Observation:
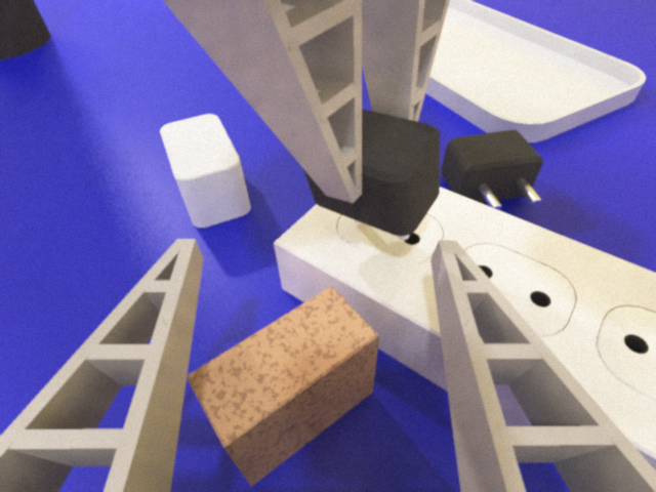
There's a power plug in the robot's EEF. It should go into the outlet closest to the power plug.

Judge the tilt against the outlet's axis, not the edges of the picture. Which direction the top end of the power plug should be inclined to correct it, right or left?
It should be inclined to the right.
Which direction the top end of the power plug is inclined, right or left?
It is inclined to the left.
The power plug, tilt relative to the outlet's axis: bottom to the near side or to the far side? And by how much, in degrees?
far side, 6.8°
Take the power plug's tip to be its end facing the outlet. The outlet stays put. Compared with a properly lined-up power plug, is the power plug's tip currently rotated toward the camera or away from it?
The tip is rotated 6.8° away from the camera.
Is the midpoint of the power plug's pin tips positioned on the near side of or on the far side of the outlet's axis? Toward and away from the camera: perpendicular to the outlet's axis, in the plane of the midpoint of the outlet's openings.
near side
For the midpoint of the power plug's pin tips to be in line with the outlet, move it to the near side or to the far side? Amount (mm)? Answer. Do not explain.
far side, 2.7 mm
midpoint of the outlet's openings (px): [389, 227]
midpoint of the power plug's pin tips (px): [380, 227]
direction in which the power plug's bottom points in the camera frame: [0.21, 0.59, 0.78]
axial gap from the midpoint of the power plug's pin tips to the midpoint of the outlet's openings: 2.7 mm
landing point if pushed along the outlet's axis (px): [379, 232]
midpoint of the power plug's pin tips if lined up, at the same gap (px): [389, 222]
